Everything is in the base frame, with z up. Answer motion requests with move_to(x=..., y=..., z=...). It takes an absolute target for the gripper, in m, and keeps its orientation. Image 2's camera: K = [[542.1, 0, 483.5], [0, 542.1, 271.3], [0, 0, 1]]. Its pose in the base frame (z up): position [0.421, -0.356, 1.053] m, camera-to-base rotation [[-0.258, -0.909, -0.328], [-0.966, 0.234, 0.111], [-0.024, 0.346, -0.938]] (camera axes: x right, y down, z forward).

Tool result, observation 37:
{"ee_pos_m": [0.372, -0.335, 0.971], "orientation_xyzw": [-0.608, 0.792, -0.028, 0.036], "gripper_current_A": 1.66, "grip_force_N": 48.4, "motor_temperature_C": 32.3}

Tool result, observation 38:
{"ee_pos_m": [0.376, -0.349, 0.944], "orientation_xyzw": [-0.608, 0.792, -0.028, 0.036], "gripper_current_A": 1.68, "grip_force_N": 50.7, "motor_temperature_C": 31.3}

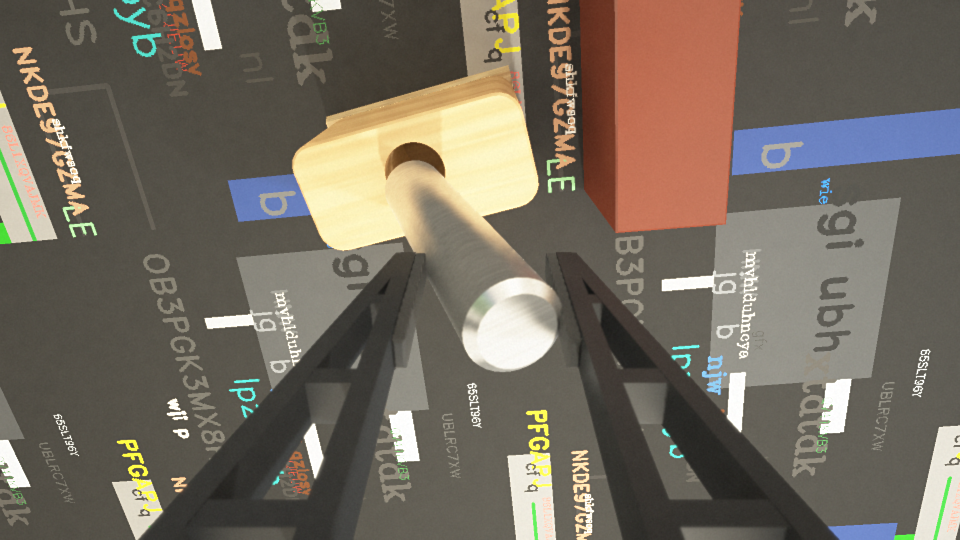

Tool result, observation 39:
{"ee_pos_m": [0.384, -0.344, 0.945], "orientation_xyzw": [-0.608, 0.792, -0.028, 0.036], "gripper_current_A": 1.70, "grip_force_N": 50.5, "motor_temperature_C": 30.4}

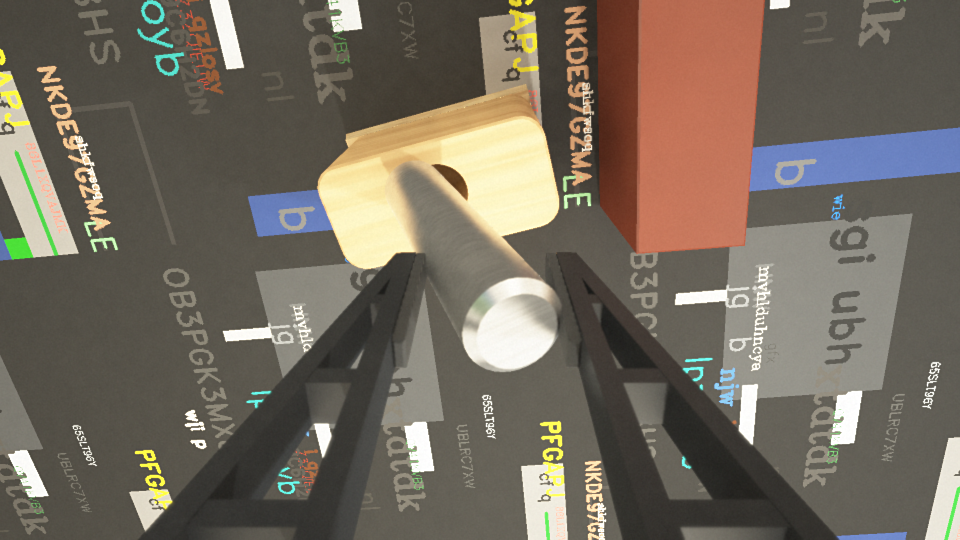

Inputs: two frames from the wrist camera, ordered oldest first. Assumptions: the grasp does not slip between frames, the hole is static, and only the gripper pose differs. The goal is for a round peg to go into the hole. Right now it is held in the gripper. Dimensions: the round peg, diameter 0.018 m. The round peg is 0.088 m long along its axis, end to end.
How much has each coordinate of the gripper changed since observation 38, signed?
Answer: [0.008, 0.005, 0.001]
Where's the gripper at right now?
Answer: [0.384, -0.344, 0.945]
